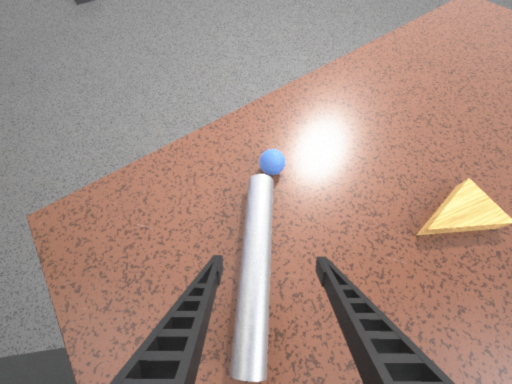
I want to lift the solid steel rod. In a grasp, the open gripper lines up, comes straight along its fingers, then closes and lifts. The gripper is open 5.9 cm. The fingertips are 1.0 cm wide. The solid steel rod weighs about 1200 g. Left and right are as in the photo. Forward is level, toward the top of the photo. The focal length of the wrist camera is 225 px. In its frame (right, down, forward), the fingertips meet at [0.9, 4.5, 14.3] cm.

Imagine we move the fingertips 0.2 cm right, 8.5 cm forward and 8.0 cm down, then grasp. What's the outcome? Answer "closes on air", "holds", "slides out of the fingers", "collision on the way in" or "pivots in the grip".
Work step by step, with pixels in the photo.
Open fingertips: [238, 200] and [290, 200]
Their height above the table: 3.3 cm
Way in: clear.
The fingers overlap it by 0.4 cm from their tips.
They meet a corner or a slope.
That's too steep for friction to hold.
Answer: slides out of the fingers

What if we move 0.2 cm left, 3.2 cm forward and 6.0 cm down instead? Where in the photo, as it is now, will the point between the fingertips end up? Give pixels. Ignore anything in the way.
[262, 241]

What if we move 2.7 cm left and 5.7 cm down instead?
[233, 277]
